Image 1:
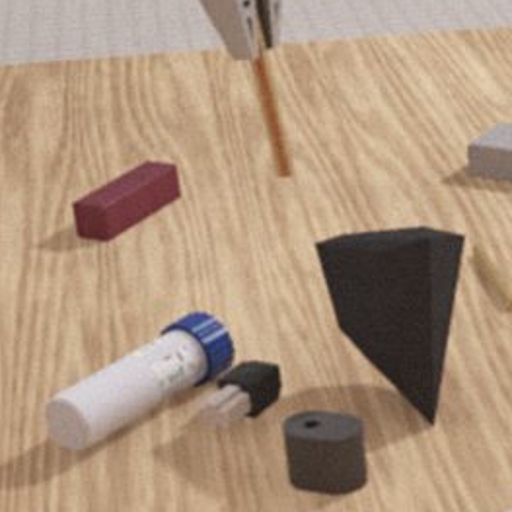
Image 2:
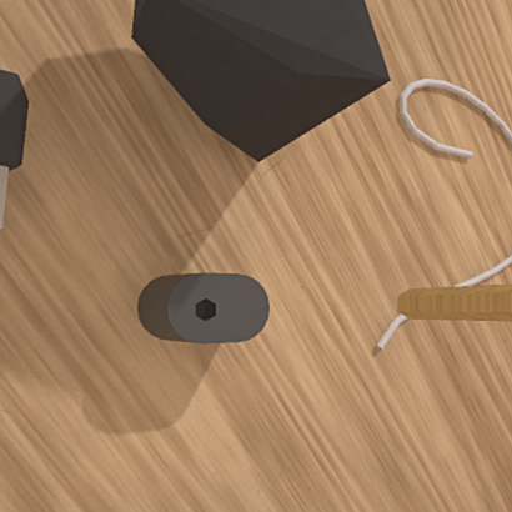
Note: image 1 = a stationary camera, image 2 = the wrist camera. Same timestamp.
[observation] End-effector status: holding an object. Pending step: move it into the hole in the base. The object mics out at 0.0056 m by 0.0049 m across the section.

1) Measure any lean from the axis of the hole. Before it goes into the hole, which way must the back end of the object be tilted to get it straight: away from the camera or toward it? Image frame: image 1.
The back end must be tilted 4° toward the camera.
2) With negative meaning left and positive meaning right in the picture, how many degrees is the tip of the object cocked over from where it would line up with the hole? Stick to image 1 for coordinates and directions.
7°
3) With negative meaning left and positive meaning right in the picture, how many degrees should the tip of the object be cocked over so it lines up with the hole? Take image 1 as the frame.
-7°
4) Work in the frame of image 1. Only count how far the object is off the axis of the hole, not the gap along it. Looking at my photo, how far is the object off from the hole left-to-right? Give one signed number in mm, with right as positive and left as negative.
+1 mm
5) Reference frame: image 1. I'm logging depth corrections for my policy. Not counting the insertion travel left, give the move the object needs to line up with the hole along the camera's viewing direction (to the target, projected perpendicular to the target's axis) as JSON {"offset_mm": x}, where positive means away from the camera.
{"offset_mm": -2}
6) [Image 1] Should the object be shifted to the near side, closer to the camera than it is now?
Yes
